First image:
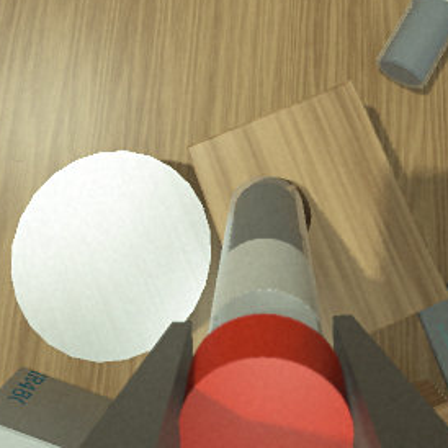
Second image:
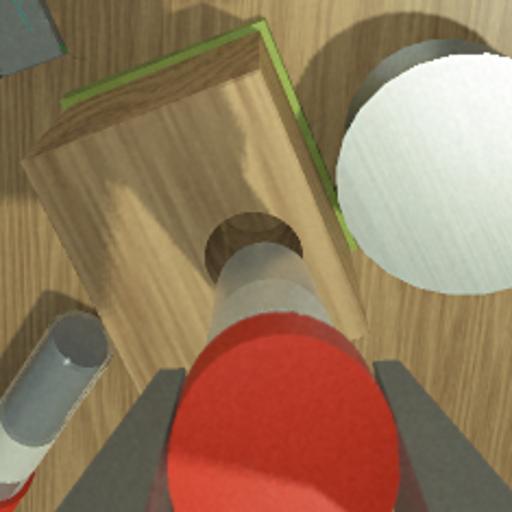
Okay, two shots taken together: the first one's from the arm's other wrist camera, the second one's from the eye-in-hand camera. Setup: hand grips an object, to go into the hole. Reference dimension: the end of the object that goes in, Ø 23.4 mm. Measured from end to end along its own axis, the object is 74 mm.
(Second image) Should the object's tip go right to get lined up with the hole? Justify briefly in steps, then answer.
Leading end at (265, 293), hole at (253, 257)
Gap along the axis ≈ 9.7 mm
Pushed straight in, it lands at (264, 268)
Its miss has a component of 11.2 px right
Scale that way ≈ 3.96 px/mm
Offset = 11.2 / 3.96 = 2.8 mm
=> No

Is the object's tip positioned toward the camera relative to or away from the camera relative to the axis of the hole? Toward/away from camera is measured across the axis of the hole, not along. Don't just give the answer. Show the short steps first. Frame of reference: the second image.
Leading end at (265, 293), hole at (253, 257)
Gap along the axis ≈ 9.7 mm
Pushed straight in, it lands at (264, 268)
Its miss has a component of 11.0 px away from the camera
Scale that way ≈ 3.58 px/mm
Offset = 11.0 / 3.58 = 3.1 mm
=> Away

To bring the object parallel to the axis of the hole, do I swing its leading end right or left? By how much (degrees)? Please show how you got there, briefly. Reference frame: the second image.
Leading end at (265, 293)
50 mm back along its center line: (275, 379)
If it were straight, that would be at (267, 495)
The difference has a component of 7.3 px right
At about 6.31 px/mm, that's 7.3 / 6.31 = 1.2 mm
Its back end leans asin(1.2 / 50) = 1° that way, so its leading end points left
=> 1° right

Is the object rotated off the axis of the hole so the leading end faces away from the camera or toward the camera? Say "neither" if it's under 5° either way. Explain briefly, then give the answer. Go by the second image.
If it were straight, the object would be seen about 36° from end-on
It's seen about 14° from end-on
Its back end leans 36 - 14 = 22° toward the camera, so its leading end points away from the camera
=> Away
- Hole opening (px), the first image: (274, 215)
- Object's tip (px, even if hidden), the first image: (266, 209)
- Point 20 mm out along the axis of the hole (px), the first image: (276, 224)
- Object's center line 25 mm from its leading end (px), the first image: (266, 255)
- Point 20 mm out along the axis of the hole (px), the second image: (252, 310)
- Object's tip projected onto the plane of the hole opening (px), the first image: (265, 205)
